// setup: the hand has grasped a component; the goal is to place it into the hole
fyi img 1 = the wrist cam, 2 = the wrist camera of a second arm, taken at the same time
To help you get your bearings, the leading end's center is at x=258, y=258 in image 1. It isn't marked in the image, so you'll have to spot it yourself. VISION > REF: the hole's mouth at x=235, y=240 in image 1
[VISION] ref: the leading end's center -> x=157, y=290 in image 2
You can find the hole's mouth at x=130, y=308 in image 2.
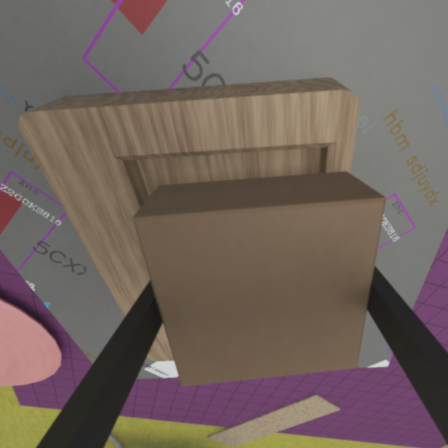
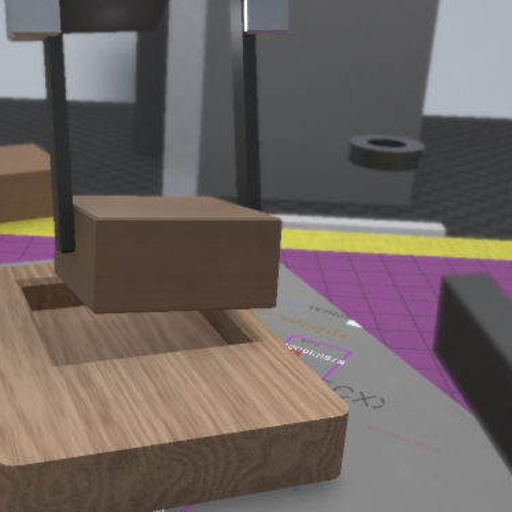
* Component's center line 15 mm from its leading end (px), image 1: x=262, y=282
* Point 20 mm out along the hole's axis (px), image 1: x=233, y=277
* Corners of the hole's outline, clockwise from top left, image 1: x=120, y=163, x=329, y=149, x=315, y=294, x=172, y=302
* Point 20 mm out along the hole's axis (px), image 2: x=131, y=253
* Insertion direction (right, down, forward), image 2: [-0.02, 0.93, 0.36]
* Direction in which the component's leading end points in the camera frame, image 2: [-0.04, 0.98, 0.18]
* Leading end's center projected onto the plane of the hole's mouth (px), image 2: x=156, y=310
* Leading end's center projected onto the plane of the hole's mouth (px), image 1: x=258, y=246
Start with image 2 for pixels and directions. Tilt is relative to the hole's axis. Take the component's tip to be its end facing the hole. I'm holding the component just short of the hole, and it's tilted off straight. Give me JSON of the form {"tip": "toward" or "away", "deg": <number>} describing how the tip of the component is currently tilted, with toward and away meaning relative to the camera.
{"tip": "toward", "deg": 11}
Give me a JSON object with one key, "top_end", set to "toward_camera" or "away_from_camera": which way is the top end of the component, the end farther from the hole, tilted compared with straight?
{"top_end": "away_from_camera"}
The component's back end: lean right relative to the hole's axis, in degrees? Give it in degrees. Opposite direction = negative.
1
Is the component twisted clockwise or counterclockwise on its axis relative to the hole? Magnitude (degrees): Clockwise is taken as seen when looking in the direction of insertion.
1° clockwise
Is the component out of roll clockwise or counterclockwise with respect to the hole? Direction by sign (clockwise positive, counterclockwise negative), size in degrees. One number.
1
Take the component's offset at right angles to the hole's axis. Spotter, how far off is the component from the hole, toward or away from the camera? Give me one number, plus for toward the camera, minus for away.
+0.7 mm
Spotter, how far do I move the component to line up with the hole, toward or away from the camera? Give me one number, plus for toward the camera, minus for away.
-0.7 mm
